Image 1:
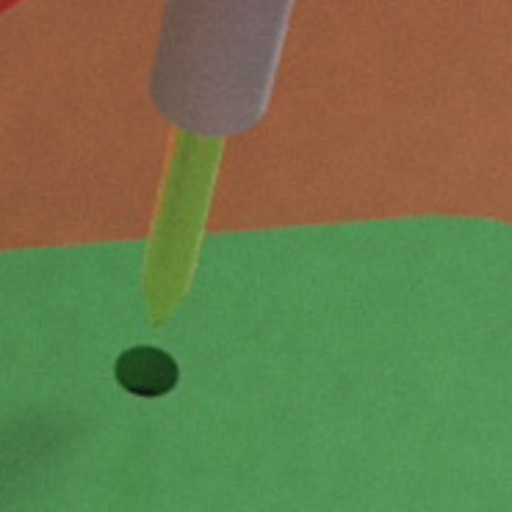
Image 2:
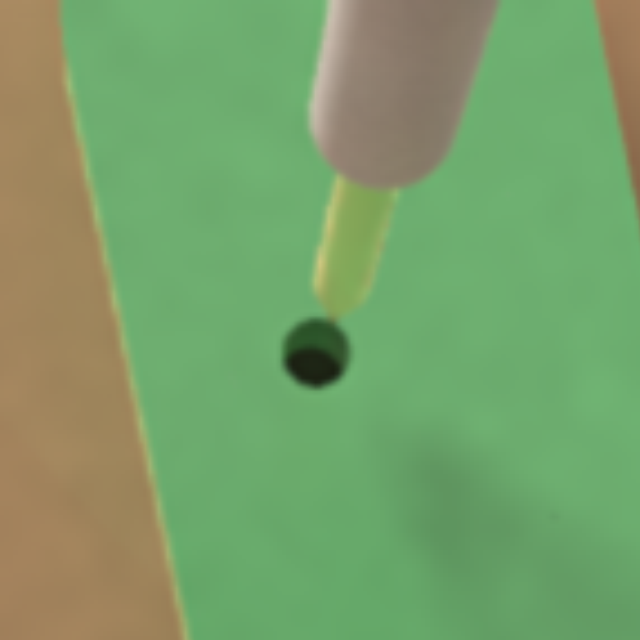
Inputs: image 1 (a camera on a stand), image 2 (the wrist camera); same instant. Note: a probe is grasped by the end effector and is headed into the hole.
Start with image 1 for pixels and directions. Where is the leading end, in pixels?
(155, 325)
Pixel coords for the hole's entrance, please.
(146, 371)
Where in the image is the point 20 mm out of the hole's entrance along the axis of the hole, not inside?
(172, 228)
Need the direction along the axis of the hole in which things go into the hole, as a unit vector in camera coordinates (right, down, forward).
[0.01, 0.63, 0.78]
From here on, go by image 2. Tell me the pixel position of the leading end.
(333, 318)
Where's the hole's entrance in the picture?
(316, 353)
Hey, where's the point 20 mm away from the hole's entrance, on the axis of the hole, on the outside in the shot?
(338, 250)
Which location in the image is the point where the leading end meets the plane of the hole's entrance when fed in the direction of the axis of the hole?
(325, 354)
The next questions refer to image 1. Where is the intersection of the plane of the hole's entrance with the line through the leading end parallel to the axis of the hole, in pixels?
(145, 377)
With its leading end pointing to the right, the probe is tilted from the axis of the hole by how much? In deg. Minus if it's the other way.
-1
